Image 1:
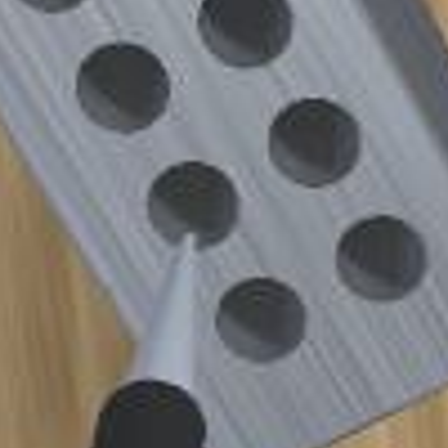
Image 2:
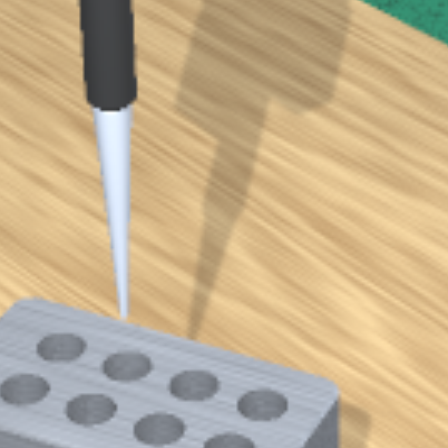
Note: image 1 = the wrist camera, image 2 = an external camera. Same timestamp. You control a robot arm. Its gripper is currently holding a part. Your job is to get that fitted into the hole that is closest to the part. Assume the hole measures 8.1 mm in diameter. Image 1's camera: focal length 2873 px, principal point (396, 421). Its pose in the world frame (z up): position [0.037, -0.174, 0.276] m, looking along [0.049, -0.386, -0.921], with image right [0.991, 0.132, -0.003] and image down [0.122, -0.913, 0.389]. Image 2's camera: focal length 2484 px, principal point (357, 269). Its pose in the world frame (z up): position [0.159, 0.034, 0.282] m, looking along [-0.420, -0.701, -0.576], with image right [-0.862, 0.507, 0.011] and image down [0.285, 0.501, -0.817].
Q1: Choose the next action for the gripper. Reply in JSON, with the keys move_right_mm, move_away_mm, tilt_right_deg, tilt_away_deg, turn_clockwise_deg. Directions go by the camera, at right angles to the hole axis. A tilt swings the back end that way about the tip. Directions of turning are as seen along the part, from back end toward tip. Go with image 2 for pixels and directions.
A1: {"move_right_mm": 0.0, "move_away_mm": 0.6, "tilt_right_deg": 0, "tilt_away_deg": 0, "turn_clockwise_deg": 0}
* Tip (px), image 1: (188, 240)
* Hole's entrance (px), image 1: (193, 206)
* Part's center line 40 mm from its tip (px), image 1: (151, 428)
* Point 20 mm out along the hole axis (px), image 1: (176, 286)
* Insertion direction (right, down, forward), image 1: [0.00, -0.39, 0.92]
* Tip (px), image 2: (124, 316)
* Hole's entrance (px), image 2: (126, 366)
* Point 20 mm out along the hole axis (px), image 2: (121, 263)
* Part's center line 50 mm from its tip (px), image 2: (107, 37)
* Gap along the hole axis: 10.3 mm
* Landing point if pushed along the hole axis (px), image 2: (126, 368)
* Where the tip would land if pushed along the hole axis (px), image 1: (197, 200)
